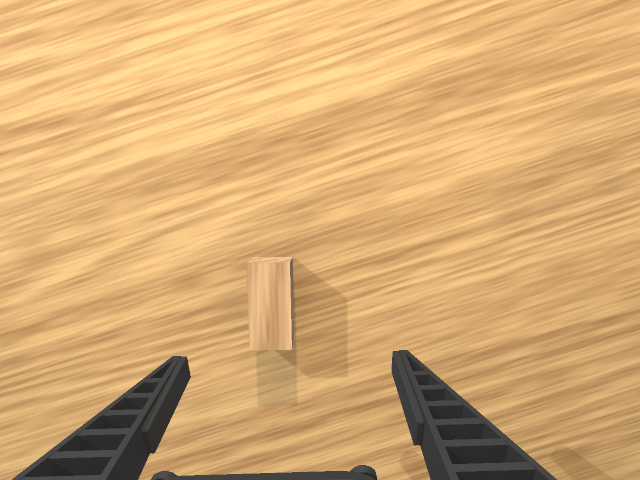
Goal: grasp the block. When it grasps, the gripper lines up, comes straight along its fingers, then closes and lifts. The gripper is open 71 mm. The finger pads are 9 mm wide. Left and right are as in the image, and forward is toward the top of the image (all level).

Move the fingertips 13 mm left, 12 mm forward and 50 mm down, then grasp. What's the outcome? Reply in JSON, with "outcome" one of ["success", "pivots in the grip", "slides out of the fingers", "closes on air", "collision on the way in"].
{"outcome": "success"}
